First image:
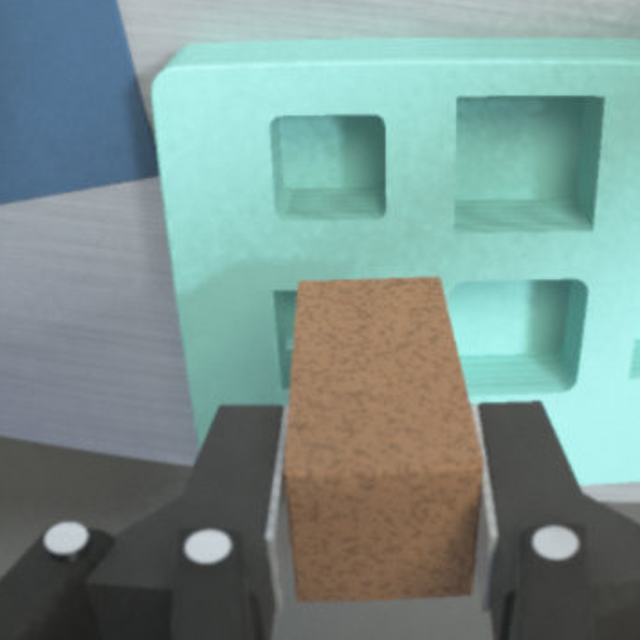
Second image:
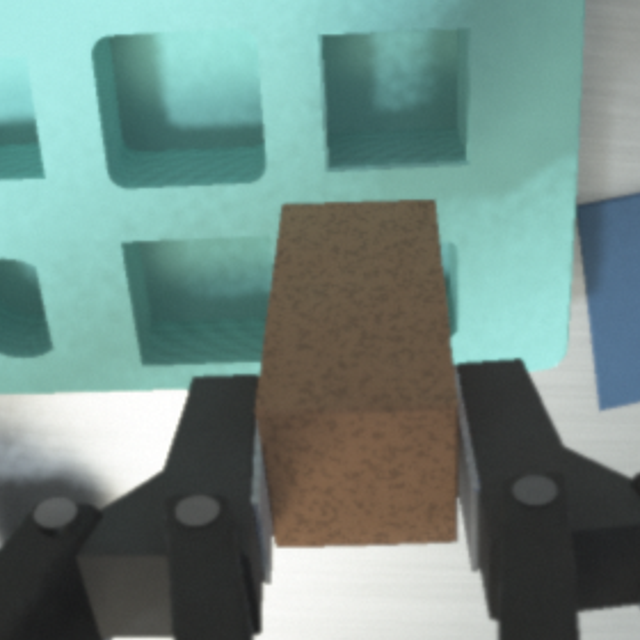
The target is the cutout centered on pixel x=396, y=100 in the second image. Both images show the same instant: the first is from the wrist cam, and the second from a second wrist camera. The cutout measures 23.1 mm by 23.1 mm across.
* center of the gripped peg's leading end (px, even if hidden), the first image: (370, 337)
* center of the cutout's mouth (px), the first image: (335, 343)
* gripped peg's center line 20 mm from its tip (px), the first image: (375, 410)
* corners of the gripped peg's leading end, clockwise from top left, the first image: (301, 282), (436, 277), (434, 389), (308, 393)
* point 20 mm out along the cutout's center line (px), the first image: (331, 406)
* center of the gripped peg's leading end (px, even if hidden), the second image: (361, 264)
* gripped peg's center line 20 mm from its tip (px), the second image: (361, 345)
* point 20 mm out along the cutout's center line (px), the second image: (404, 152)
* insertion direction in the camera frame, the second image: [-0.12, -0.41, 0.90]
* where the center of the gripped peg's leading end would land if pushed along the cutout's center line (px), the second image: (357, 194)
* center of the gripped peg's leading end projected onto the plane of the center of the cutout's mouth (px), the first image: (370, 268)

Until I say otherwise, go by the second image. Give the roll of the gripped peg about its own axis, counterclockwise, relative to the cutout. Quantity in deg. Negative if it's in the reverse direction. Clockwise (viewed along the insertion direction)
0.0

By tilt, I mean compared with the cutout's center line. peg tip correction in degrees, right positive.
-2.5

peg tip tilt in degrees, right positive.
2.5

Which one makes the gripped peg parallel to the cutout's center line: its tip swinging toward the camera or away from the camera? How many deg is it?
1.9° away

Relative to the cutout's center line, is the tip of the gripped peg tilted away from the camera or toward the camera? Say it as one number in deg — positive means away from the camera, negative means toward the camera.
-1.9

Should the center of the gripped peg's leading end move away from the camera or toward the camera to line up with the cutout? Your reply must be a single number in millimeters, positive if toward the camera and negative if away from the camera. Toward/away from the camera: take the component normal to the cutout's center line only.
+16

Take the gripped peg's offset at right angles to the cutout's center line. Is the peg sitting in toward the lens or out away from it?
out
